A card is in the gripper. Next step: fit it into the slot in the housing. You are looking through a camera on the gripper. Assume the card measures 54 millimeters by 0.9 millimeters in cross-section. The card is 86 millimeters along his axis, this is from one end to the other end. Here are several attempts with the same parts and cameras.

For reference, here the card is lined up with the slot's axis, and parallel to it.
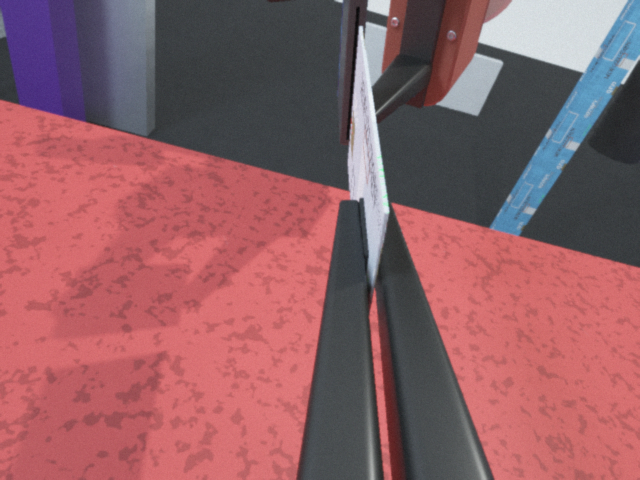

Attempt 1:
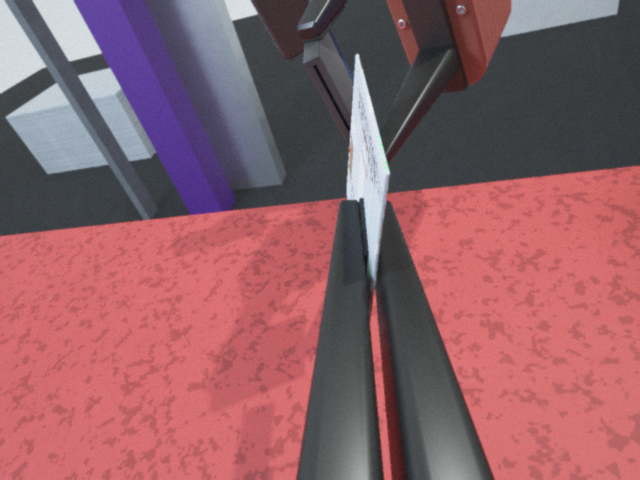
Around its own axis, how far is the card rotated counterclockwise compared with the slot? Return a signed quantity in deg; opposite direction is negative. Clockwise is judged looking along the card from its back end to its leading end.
-28

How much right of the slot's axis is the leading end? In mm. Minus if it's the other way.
2.2

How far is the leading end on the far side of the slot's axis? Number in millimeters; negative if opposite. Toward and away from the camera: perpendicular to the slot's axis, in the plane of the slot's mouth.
-2.4
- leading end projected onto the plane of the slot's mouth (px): [351, 118]
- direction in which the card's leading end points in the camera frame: [0.00, -0.60, 0.80]

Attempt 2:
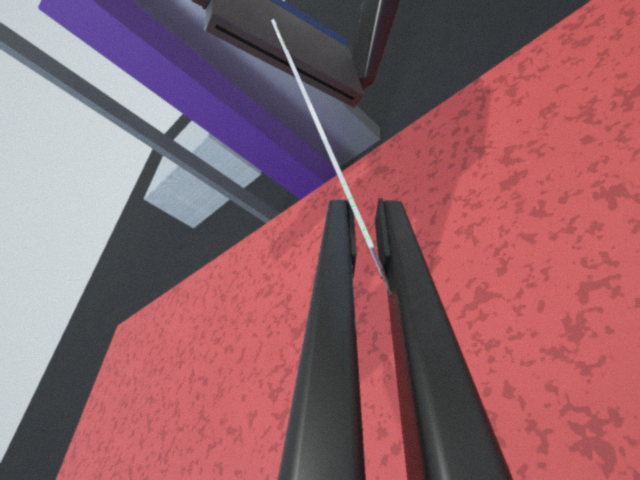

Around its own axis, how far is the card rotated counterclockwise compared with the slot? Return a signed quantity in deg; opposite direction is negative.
-39

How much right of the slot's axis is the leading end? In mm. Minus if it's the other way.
2.6

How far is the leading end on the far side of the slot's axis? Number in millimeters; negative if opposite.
6.8
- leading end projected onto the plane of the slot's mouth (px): [300, 82]
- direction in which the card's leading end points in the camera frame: [-0.28, -0.78, 0.55]
